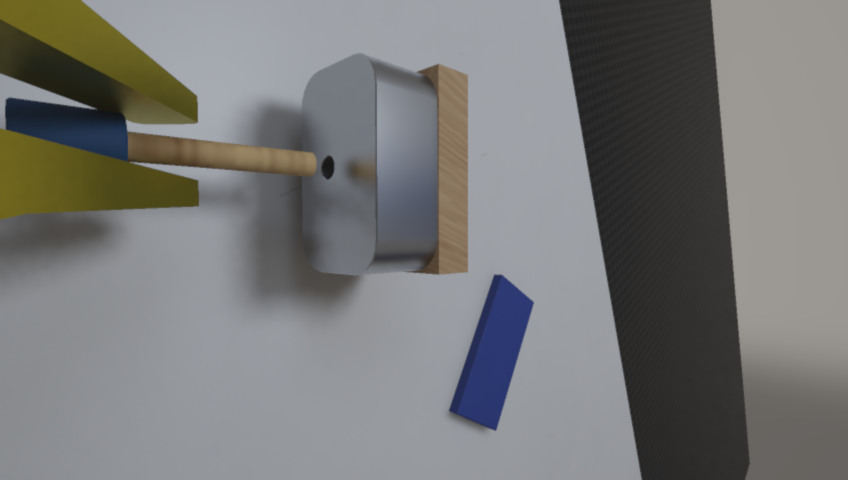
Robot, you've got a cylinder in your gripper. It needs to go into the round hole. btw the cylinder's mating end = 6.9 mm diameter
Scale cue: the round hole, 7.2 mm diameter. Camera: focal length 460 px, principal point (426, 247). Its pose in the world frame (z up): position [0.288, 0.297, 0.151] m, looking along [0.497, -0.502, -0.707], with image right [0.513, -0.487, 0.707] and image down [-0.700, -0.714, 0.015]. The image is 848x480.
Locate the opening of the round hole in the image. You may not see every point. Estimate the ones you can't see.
(327, 167)

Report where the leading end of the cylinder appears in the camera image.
(311, 164)

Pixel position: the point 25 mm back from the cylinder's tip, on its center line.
(222, 156)

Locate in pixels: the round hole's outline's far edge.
(321, 166)

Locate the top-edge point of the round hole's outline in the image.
(328, 155)

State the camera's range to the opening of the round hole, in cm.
14.8 cm

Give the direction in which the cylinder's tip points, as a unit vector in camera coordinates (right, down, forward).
[0.77, -0.02, 0.64]

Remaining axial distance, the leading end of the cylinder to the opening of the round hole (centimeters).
0.71 cm

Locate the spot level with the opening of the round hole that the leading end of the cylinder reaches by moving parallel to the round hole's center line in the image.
(332, 167)

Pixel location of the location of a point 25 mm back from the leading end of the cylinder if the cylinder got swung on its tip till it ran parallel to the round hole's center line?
(225, 154)

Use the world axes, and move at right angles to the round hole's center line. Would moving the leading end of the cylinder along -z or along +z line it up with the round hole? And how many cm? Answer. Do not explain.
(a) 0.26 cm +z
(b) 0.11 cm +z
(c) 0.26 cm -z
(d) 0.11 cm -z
c

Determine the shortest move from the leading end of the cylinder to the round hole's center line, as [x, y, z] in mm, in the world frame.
[0.1, 0.2, -2.6]

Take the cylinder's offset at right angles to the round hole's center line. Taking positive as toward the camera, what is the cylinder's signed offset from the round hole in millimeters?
+2.6 mm

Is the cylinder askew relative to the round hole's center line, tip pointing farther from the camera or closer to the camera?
Closer

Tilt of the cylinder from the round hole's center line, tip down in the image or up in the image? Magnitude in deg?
1 degree up

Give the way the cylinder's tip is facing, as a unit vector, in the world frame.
[0.73, -0.68, 0.09]
